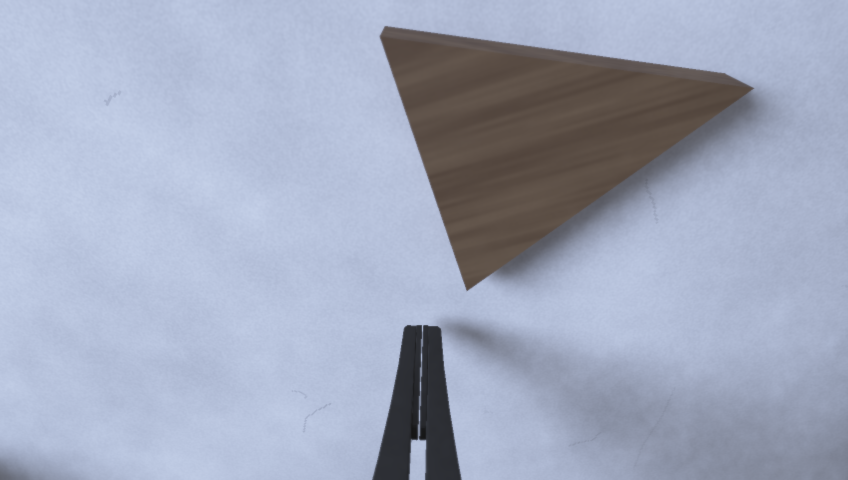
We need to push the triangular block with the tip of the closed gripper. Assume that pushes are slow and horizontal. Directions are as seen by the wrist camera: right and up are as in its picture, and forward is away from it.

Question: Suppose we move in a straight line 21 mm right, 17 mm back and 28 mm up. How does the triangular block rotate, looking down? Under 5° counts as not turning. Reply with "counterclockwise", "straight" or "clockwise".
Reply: counterclockwise

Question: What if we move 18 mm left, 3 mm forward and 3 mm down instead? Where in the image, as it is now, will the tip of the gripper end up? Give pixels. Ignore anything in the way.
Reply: (357, 339)

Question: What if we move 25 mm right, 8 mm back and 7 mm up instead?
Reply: (519, 308)
